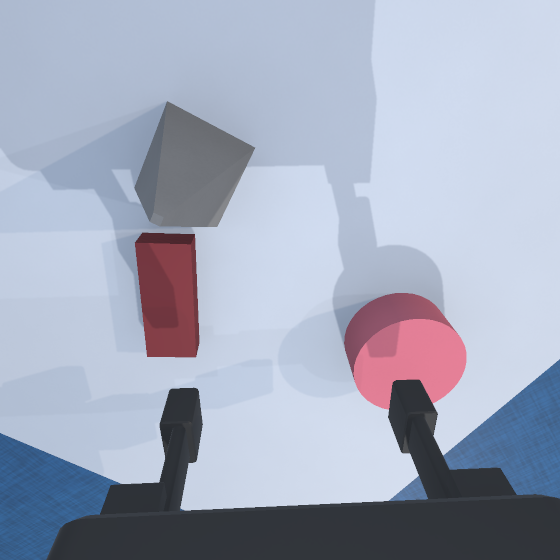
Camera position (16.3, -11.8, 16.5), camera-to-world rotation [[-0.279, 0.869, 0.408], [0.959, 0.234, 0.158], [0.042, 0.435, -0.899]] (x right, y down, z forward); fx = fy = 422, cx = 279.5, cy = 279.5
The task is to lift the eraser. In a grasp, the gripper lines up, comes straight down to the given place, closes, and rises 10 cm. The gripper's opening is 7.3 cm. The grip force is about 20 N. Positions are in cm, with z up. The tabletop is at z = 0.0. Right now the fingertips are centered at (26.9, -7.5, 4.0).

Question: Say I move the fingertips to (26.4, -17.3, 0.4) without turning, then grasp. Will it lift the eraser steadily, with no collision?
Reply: No.

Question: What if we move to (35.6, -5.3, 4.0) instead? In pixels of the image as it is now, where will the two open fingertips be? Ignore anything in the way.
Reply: (209, 553) and (362, 545)

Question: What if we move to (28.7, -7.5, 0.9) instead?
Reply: (201, 389) and (357, 383)

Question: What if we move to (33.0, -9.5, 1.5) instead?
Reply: (141, 456) and (291, 450)

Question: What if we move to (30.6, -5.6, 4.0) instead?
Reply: (226, 480) and (396, 472)

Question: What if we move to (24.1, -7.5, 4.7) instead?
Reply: (214, 362) and (426, 354)

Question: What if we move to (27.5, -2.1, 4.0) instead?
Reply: (329, 442) and (504, 434)
